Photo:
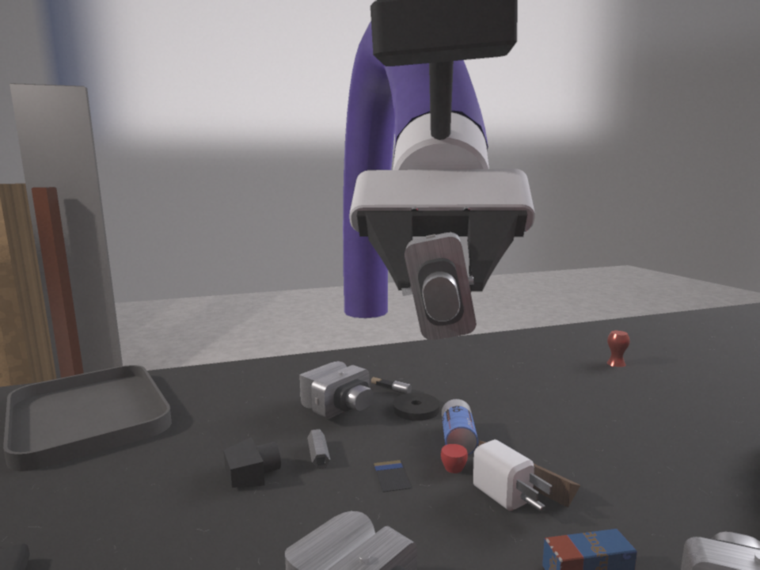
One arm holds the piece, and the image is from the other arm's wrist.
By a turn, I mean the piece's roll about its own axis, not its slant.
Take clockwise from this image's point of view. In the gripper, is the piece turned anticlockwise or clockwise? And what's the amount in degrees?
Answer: Anticlockwise, 12°
